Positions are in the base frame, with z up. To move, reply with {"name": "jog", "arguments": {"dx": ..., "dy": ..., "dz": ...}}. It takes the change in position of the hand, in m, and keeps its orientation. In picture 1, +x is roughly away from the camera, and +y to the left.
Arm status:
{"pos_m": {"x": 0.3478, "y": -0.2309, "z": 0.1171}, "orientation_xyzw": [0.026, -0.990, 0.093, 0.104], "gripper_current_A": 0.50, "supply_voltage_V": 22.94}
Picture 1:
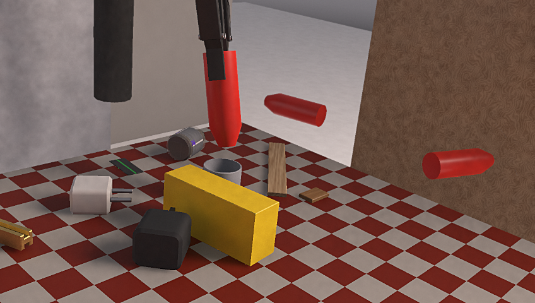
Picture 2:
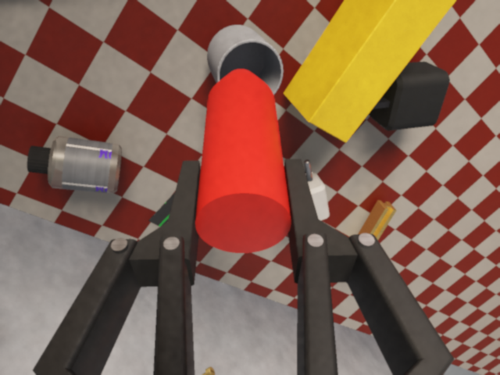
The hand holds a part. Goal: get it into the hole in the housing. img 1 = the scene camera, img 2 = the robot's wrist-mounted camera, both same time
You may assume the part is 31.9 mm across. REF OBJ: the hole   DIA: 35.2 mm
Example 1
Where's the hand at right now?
{"x": 0.3478, "y": -0.2309, "z": 0.1171}
